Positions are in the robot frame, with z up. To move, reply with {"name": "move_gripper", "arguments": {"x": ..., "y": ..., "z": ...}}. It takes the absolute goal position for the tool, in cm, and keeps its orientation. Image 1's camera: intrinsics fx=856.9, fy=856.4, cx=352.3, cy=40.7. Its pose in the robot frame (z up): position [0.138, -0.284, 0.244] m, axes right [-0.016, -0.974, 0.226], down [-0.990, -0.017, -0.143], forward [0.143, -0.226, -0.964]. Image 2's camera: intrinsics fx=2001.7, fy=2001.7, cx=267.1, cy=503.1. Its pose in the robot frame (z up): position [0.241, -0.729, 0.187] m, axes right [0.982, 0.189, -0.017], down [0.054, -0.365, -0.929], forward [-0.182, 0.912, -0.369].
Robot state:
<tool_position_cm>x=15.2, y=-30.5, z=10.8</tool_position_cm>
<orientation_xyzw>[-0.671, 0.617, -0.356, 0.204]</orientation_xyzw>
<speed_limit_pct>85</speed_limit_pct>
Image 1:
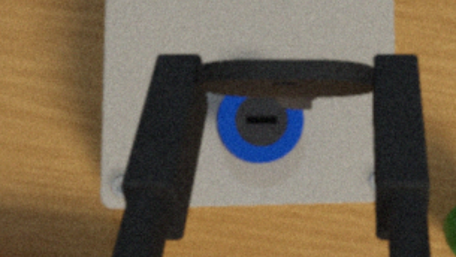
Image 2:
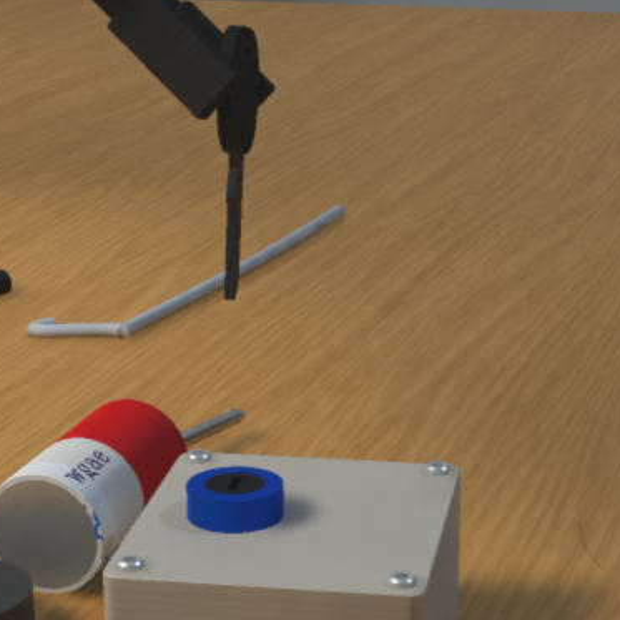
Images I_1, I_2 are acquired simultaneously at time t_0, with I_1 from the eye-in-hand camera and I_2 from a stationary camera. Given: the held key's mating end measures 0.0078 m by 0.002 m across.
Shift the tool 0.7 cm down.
{"name": "move_gripper", "arguments": {"x": 15.2, "y": -30.5, "z": 10.1}}
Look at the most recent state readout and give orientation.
[-0.671, 0.617, -0.356, 0.204]
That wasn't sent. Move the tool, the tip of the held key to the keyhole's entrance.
{"name": "move_gripper", "arguments": {"x": 15.1, "y": -30.2, "z": 6.4}}
